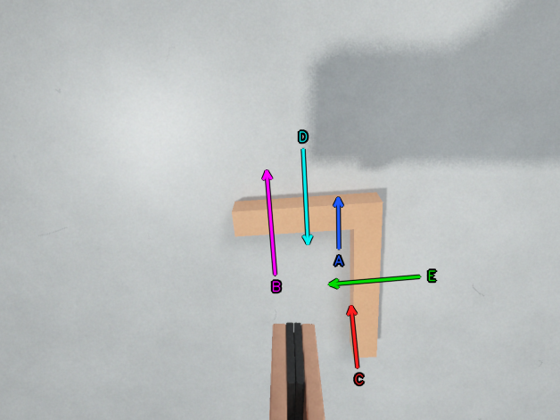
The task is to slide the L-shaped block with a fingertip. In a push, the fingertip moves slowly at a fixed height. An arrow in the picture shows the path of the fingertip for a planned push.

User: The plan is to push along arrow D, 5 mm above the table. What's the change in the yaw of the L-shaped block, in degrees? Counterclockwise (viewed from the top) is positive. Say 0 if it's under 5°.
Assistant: 13

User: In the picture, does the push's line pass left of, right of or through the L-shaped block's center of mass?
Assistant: Left of it

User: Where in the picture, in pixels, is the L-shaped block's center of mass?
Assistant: [338, 257]

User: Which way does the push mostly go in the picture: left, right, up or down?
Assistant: down

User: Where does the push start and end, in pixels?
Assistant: From [303, 149] to [307, 243]
